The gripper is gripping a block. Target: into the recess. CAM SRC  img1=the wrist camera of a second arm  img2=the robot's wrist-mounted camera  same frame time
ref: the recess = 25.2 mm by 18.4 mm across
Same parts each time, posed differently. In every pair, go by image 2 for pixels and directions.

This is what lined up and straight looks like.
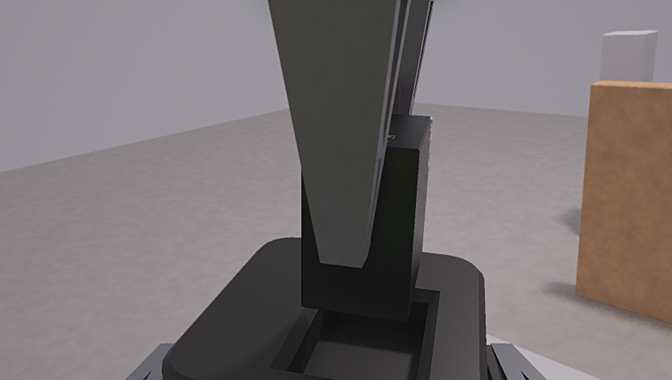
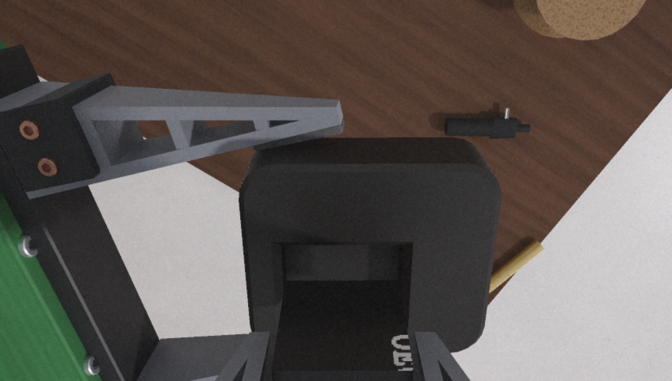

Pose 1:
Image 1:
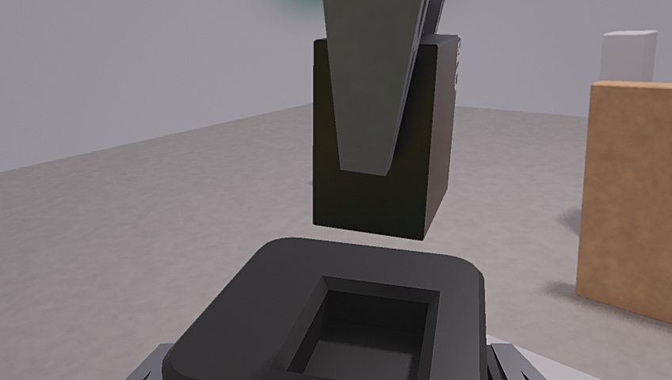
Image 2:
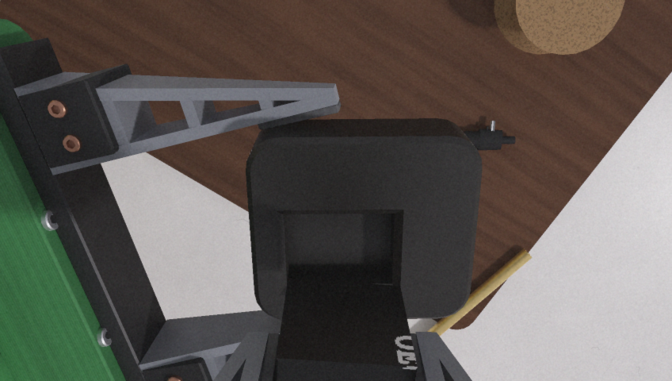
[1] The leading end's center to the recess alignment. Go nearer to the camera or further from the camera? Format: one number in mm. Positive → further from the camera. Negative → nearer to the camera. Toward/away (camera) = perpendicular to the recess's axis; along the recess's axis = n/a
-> -2.3
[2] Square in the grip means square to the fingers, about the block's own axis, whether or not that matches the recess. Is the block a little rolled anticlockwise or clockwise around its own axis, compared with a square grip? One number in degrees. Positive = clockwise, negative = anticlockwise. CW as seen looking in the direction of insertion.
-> +5

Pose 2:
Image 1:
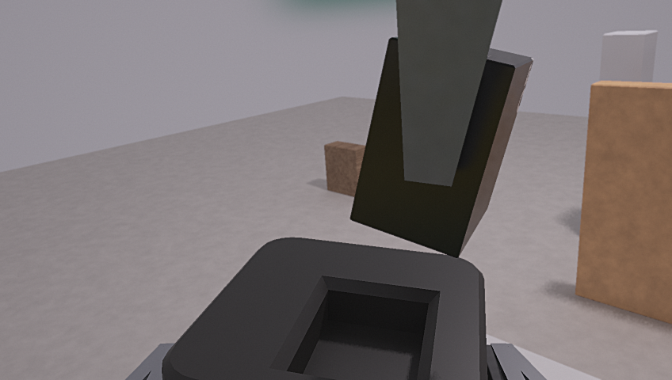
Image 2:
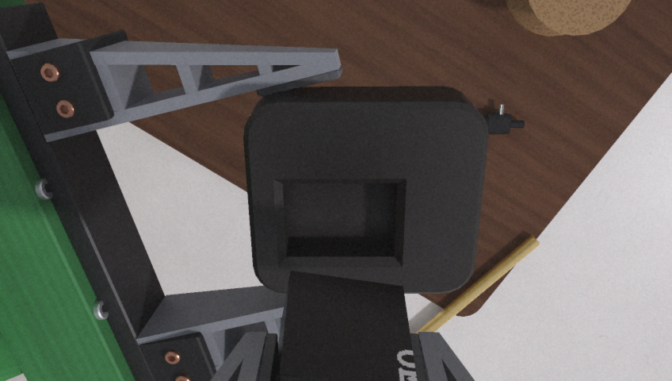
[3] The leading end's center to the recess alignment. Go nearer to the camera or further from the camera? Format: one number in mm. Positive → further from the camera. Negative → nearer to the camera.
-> -7.9
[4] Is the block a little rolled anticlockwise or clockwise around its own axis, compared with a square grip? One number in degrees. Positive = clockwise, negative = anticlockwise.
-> +11

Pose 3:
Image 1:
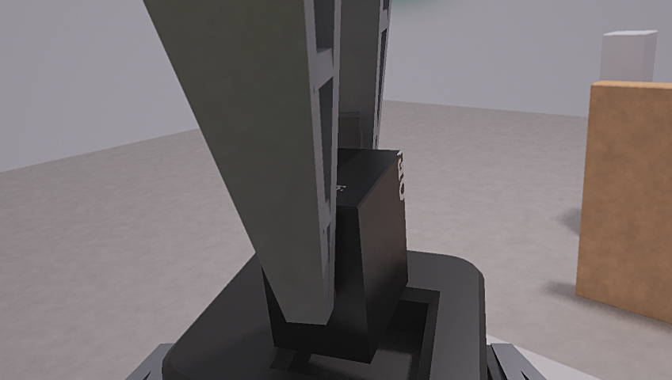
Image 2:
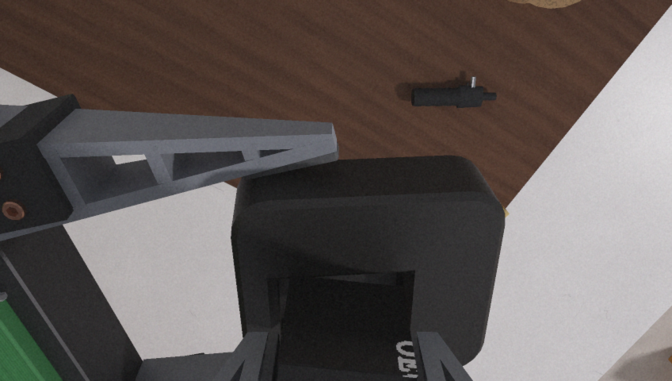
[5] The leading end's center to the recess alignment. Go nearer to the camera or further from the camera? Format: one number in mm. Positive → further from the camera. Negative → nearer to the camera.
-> +3.1
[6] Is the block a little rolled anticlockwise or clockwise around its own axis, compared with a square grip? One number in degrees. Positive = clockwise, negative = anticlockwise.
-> +7
